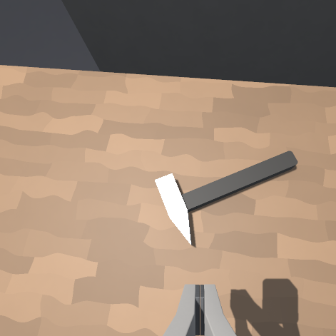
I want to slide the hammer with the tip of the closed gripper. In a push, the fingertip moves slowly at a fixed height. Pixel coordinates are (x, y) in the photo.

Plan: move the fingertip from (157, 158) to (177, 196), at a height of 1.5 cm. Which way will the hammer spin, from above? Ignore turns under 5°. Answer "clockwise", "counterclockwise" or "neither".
neither
